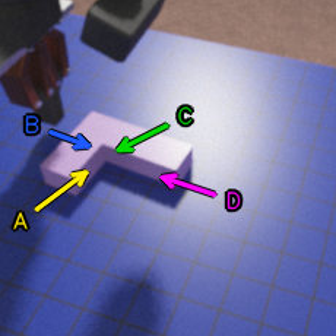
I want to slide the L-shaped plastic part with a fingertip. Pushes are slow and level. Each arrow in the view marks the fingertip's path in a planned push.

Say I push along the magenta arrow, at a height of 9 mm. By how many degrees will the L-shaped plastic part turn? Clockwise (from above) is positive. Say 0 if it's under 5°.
0
